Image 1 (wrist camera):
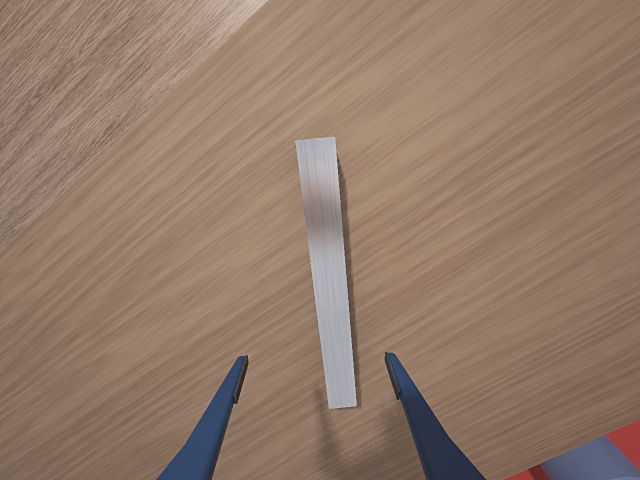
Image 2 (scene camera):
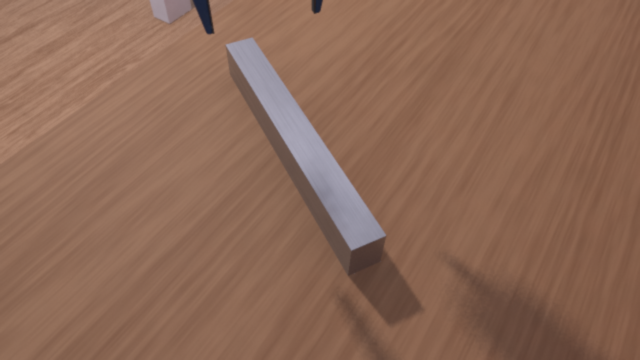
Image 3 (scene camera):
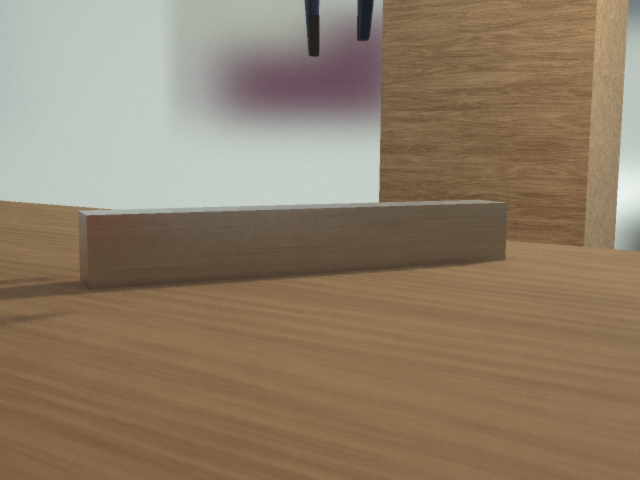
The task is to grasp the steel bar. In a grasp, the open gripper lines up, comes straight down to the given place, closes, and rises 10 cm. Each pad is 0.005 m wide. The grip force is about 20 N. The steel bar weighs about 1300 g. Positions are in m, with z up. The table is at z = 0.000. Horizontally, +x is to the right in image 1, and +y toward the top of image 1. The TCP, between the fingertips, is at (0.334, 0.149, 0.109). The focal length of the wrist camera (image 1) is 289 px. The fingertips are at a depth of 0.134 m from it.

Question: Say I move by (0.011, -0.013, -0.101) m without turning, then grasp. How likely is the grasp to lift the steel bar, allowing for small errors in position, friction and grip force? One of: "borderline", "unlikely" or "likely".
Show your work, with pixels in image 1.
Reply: Open fingertips: (289, 280) and (367, 279)
Their height above the table: 0.009 m
Way in: clear.
The fingers overlap it by 0.023 m from their tips.
Width at the pads: 0.024 m
Once gripped, the pads press on it about 5° from head-on.
Weight: about 1300 g
Center of mass: (330, 286), 0.002 m horizontally from the middle of where it's gripped
The pads can hold that.
Answer: likely

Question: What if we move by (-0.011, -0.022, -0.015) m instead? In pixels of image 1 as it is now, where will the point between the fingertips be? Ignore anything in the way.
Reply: (295, 370)

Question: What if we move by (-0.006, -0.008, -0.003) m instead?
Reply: (304, 365)

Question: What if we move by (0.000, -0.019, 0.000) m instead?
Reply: (316, 388)

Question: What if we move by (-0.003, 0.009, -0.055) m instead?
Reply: (310, 283)

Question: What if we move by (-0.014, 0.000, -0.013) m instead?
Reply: (289, 338)

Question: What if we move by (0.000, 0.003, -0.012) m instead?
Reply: (316, 334)

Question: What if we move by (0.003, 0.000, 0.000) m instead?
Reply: (324, 357)
